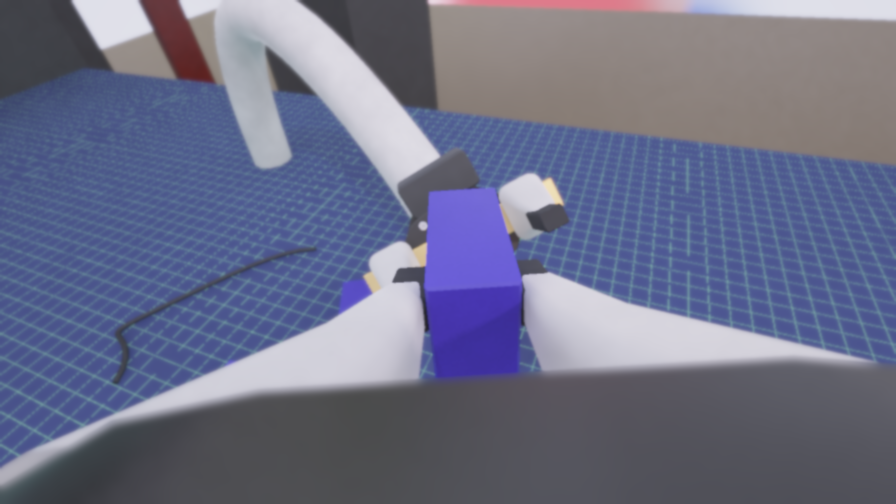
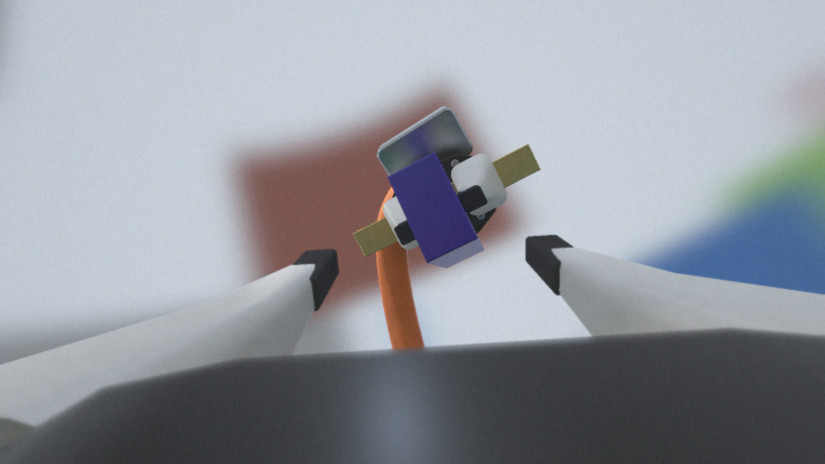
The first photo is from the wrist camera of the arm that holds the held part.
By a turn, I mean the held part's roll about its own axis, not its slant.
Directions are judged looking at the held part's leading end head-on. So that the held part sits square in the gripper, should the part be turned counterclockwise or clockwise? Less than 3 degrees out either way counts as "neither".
neither
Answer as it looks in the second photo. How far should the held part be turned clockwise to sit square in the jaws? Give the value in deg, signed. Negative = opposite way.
0
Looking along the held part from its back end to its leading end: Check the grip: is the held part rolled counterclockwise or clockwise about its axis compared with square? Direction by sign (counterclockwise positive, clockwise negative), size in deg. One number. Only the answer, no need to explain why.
0
